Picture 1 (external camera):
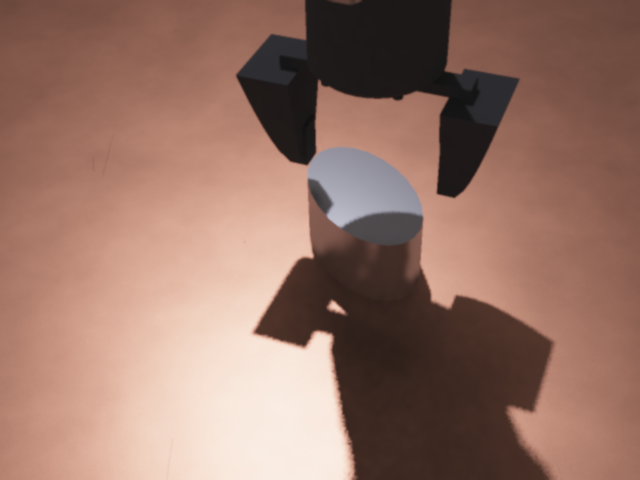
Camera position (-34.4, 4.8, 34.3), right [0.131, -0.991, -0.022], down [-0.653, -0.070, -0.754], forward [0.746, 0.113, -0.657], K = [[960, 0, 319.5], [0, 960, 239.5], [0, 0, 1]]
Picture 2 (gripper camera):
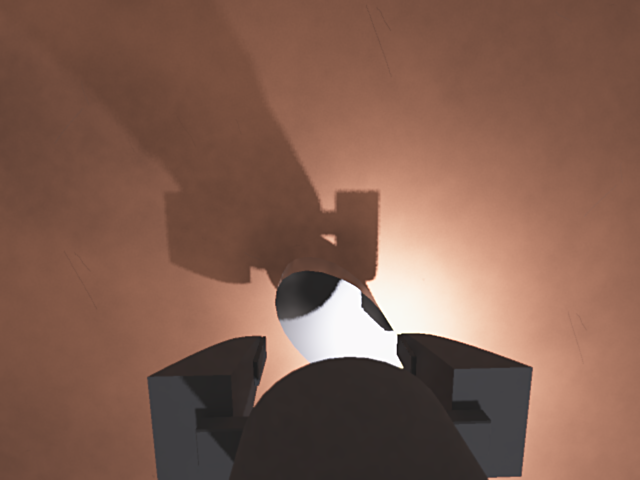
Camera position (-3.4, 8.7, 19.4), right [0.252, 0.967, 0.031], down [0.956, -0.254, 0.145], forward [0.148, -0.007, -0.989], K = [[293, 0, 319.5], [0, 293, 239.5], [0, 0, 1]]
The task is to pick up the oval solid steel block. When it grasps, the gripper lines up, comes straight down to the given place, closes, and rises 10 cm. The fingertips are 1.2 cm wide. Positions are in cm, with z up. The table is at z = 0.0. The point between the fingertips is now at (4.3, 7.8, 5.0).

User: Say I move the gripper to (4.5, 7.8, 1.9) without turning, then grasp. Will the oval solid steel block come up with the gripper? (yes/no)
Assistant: no

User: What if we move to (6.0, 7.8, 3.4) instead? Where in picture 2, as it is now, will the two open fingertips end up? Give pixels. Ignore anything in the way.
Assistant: (278, 358) and (394, 356)

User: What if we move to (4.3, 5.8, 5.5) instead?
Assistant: (227, 361) and (361, 358)

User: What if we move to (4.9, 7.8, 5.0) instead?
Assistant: (269, 356) and (398, 353)

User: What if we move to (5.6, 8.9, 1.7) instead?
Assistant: (296, 335) and (401, 332)

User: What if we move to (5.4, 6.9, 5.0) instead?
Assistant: (256, 369) and (384, 366)

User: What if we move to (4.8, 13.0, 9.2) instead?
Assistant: (386, 379) and (560, 375)
